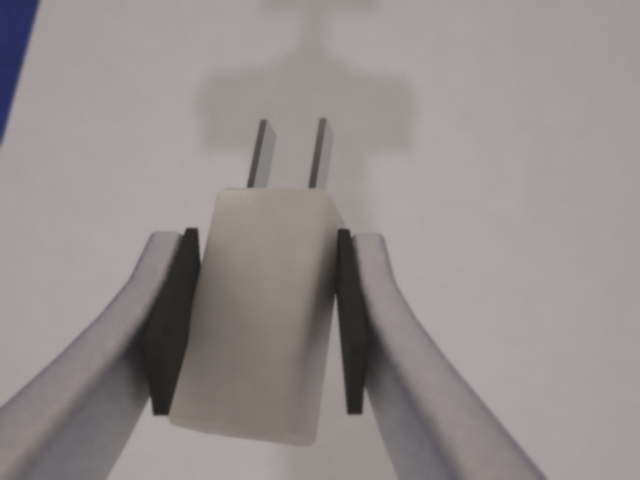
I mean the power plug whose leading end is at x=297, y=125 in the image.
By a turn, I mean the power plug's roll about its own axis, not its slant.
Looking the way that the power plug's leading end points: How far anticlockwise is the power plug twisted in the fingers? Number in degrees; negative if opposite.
+17
